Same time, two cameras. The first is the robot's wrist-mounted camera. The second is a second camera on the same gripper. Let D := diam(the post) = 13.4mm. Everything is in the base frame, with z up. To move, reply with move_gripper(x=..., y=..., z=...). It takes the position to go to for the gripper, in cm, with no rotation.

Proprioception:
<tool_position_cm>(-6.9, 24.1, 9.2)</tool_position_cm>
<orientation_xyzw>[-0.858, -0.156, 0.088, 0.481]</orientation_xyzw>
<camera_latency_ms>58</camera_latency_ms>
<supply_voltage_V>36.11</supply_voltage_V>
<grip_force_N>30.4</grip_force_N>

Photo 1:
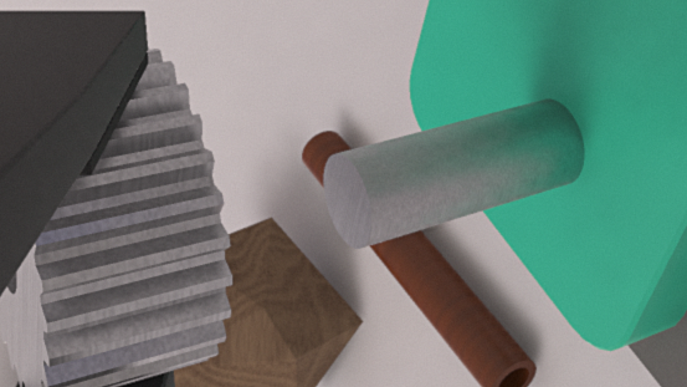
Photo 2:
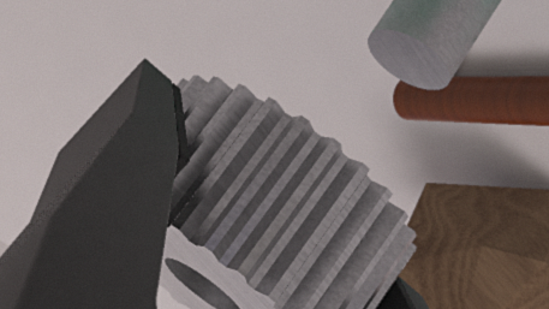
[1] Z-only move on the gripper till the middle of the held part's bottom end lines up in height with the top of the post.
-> move_gripper(x=-6.9, y=24.1, z=6.9)
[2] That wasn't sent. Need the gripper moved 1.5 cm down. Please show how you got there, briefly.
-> Now at (-6.9, 24.1, 9.2)
Move by (0.0, 0.0, -1.5)
x: -6.9 + 0.0 = -6.9
y: 24.1 + 0.0 = 24.1
z: 9.2 - 1.5 = 7.7
Final answer: move_gripper(x=-6.9, y=24.1, z=7.7)
